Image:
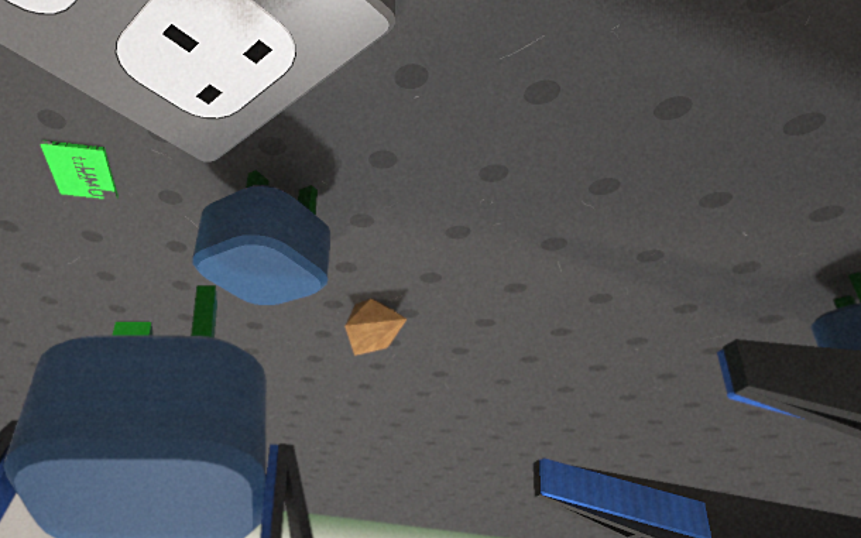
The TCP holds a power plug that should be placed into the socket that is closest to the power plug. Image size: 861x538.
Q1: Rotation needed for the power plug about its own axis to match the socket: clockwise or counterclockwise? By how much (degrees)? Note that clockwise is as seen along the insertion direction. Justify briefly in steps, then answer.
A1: Across its leading end, its midline runs from [117, 325] to [219, 326]
Matched to the socket, that would run from [124, 303] to [208, 346]
So it's rolled about 41° counterclockwise
Answer: Clockwise, 41°
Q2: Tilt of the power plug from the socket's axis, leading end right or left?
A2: Left
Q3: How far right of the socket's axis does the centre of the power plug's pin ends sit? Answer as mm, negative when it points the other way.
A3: 5.6
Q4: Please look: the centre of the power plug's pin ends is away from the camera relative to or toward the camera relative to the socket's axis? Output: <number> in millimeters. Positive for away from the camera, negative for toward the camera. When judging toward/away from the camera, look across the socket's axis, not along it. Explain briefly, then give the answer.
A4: Leading end at [168, 325], socket at [204, 54]
Gap along the axis ≈ 71.5 mm
Pushed straight in, it lands at [216, 96]
Its miss has a component of 37.3 px away from the camera
Scale that way ≈ 2.64 px/mm
Offset = 37.3 / 2.64 = 14.1 mm
Answer: 14.1
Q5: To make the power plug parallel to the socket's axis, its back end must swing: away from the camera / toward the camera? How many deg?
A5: Away, 16°
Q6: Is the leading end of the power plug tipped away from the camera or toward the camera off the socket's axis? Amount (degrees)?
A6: Away, 16°
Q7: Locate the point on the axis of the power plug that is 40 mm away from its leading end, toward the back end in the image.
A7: [140, 502]
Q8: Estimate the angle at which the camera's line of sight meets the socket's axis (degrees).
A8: 43°
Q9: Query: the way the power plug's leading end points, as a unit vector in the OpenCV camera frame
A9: [0.00, -0.68, 0.73]
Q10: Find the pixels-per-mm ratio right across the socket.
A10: 3.8
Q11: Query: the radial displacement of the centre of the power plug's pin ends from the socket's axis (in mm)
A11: 15.2 mm
